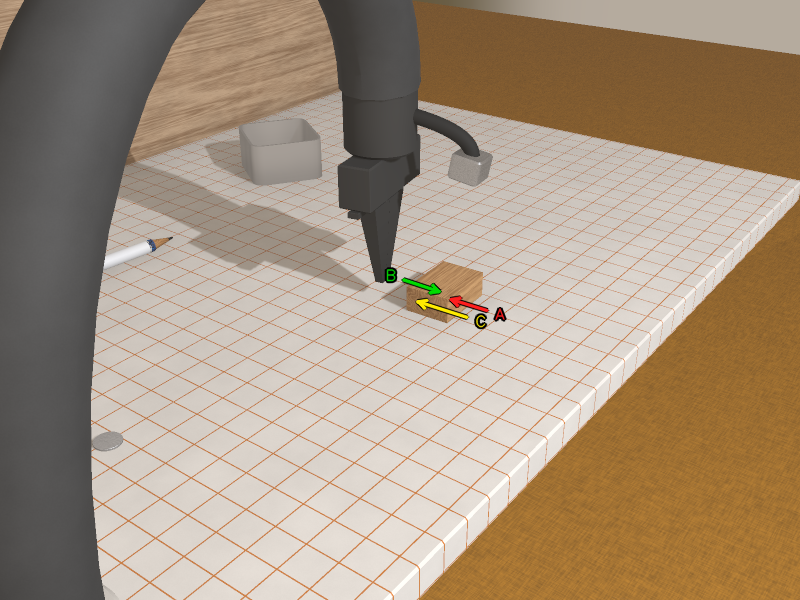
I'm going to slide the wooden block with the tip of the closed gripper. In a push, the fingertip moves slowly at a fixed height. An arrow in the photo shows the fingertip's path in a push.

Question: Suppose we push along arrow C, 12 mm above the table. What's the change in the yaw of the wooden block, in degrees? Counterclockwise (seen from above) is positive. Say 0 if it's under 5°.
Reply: -46

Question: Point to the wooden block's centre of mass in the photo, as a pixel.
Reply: (445, 291)
